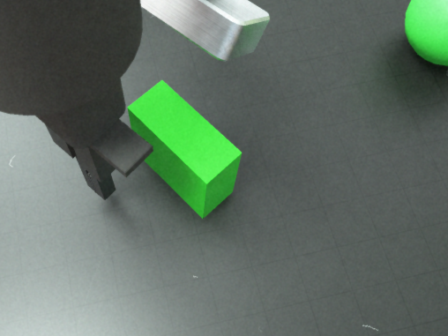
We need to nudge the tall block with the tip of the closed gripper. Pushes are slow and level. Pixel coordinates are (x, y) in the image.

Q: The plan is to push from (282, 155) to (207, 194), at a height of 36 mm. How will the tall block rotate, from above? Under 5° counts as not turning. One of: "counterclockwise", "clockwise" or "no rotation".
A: clockwise

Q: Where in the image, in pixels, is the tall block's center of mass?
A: (183, 152)

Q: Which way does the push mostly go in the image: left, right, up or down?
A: left
